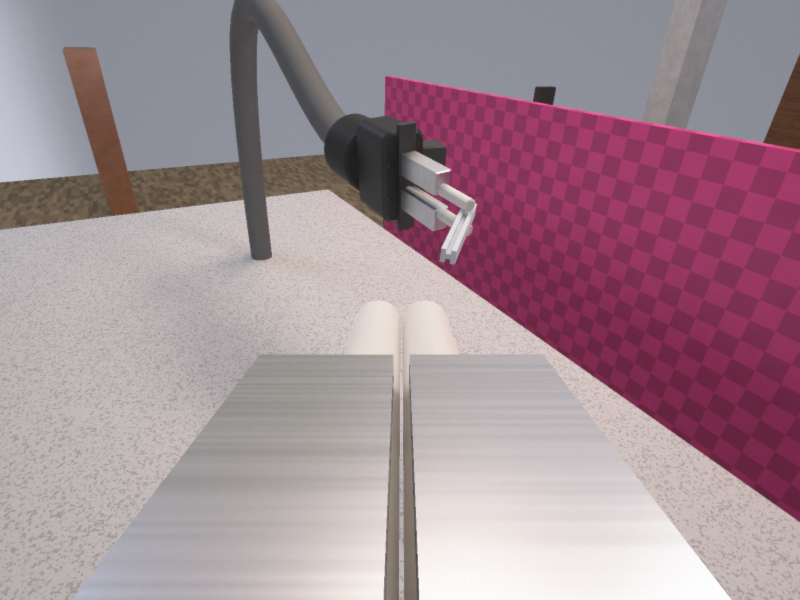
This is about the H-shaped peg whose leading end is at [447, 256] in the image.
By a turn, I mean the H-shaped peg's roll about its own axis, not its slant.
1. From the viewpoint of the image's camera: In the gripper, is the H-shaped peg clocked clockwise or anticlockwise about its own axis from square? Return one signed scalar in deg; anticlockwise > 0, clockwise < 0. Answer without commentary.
-4.3
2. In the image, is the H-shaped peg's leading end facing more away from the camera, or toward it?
Toward
